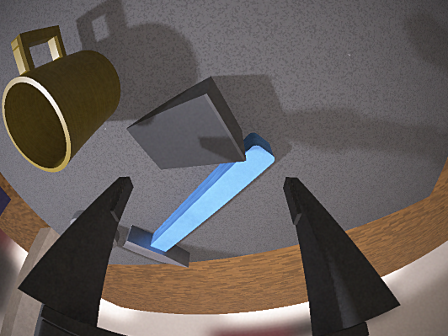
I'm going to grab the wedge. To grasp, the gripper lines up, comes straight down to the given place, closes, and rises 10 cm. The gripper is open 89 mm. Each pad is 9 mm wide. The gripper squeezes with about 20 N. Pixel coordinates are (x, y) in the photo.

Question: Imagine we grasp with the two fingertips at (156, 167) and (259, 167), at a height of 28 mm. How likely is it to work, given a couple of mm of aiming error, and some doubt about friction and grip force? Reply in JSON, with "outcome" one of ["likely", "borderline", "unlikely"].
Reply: {"outcome": "unlikely"}
